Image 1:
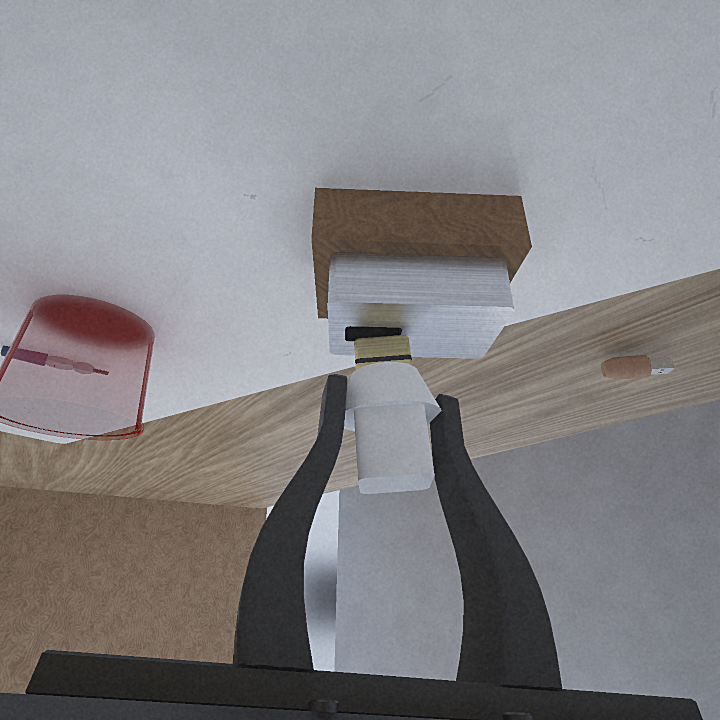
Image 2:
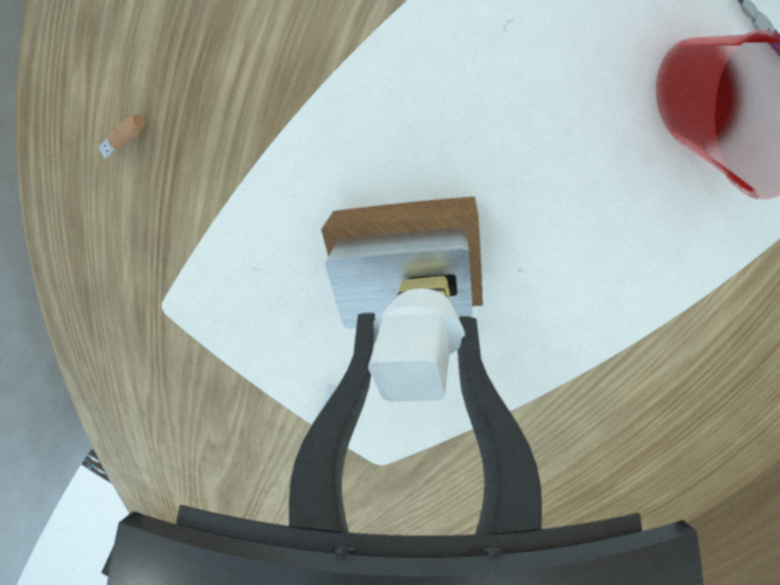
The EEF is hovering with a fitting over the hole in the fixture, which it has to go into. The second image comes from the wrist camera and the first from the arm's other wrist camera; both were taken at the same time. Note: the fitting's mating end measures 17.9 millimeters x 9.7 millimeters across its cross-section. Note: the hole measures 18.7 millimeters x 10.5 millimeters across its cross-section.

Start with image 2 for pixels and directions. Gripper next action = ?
Tilt the fitting's tail end 3° right and 4° closer to the camera, pivoting on its tip. Turn it 5° clockwise, as seen from its tail end. Shift the fitting 3 mm right and 1 mm farther from the camera. Then slide it straight in.

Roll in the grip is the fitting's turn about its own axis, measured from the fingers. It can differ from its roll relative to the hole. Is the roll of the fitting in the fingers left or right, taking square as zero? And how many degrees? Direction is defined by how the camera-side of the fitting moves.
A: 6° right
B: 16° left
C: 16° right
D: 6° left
B
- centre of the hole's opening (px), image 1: (373, 334)
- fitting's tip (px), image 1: (381, 344)
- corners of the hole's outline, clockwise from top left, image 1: (345, 326), (402, 327), (398, 342), (344, 341)
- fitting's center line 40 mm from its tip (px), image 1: (393, 461)
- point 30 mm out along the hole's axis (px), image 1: (373, 421)
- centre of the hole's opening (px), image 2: (433, 286)
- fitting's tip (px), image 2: (425, 287)
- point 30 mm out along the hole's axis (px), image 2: (430, 336)
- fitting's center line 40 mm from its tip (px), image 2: (410, 366)
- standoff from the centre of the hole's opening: 3 mm
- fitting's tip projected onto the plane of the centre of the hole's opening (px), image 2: (425, 283)
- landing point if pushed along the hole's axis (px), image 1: (381, 337)
